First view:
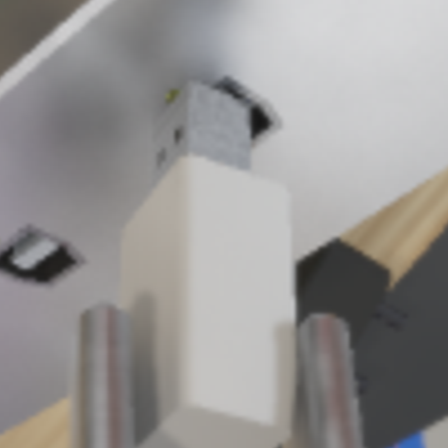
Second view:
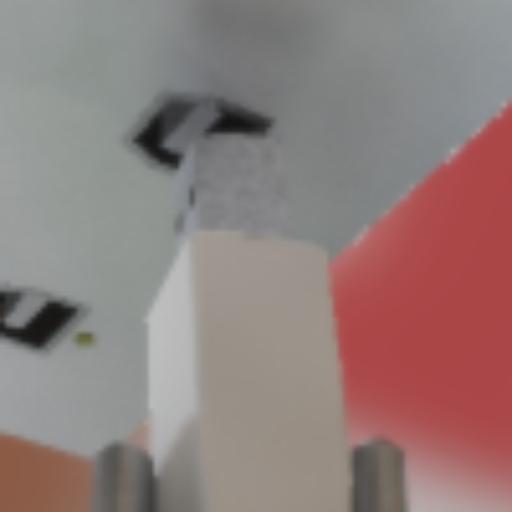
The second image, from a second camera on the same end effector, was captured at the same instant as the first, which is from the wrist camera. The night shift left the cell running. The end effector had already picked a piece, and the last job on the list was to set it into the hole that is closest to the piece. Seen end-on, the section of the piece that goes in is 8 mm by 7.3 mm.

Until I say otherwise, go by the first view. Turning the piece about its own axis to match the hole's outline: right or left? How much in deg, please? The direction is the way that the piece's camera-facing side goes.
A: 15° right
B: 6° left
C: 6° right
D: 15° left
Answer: A

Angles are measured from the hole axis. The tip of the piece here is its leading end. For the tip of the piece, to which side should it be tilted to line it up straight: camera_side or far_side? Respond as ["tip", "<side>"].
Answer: ["tip", "camera_side"]

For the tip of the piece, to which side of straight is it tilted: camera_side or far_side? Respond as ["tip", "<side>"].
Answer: ["tip", "far_side"]

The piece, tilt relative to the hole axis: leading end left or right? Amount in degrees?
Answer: 2° right

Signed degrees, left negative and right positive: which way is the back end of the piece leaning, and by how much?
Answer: -2°

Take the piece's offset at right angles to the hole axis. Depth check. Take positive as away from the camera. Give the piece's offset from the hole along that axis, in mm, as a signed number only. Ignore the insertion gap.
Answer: -2.7

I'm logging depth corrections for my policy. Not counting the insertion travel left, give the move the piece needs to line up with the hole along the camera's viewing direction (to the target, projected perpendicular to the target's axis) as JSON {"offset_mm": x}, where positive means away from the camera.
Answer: {"offset_mm": 2.7}
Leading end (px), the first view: (203, 115)
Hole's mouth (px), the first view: (225, 123)
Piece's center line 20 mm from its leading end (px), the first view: (204, 278)
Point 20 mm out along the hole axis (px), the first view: (238, 289)
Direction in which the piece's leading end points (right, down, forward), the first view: [0.01, -0.68, 0.73]
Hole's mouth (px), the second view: (191, 136)
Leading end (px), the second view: (225, 161)
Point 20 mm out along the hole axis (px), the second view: (188, 339)
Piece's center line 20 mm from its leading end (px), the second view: (240, 369)
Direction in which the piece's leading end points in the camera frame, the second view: [-0.05, -0.74, 0.67]
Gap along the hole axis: 0.9 mm
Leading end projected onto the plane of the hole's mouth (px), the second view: (225, 152)
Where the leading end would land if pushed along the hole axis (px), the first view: (202, 108)
